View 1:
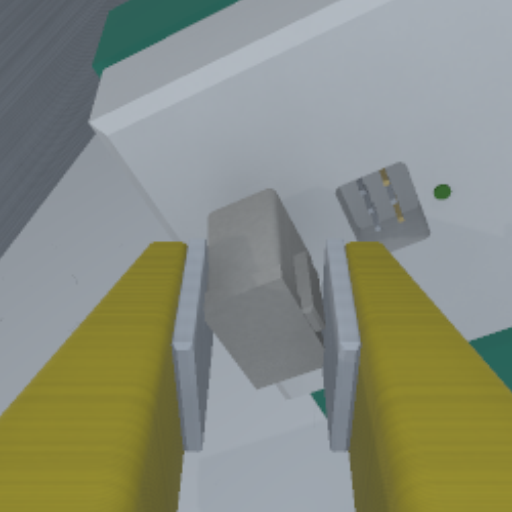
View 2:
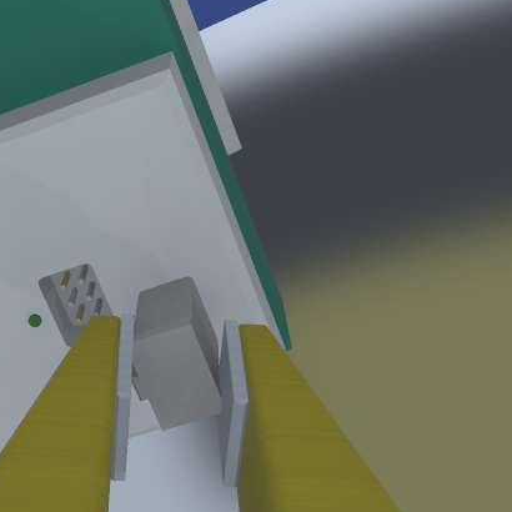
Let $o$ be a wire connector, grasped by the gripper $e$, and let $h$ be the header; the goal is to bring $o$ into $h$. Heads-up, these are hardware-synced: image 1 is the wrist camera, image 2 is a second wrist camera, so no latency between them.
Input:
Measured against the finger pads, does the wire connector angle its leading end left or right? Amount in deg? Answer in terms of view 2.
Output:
2.6° right
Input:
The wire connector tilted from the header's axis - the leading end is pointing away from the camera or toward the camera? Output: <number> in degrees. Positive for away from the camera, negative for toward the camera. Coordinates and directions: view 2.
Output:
0.1
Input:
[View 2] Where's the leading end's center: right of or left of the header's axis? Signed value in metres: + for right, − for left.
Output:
0.0150
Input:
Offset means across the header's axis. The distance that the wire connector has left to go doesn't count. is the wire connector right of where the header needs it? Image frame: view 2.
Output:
yes
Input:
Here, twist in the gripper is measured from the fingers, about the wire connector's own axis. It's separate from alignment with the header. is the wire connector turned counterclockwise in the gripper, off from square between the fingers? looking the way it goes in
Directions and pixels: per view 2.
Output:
yes
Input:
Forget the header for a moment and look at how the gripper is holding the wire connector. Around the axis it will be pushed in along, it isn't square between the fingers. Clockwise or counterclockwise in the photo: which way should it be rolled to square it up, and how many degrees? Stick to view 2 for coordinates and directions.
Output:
clockwise, 24.8 degrees
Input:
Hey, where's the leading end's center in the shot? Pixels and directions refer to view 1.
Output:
(261, 237)
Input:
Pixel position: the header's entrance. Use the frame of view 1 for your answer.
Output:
(384, 213)
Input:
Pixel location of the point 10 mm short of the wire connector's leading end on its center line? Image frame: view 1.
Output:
(265, 293)
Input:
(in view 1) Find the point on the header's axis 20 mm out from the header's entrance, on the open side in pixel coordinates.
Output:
(418, 329)
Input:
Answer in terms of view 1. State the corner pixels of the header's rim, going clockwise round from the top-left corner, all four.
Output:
(332, 188), (404, 159), (432, 236), (366, 261)
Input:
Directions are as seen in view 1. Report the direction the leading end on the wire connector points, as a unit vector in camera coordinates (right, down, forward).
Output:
[-0.05, -0.70, 0.71]
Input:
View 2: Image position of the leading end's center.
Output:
(178, 318)
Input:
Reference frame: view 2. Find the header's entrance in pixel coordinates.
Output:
(78, 305)
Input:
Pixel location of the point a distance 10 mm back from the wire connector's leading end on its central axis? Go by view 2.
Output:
(177, 352)
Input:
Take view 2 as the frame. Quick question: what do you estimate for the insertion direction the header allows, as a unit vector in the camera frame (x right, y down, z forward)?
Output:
[0.05, -0.30, 0.95]
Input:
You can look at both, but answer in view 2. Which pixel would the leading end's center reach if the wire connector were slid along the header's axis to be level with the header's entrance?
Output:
(178, 309)
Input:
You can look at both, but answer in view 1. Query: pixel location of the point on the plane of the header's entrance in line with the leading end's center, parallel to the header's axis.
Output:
(260, 222)
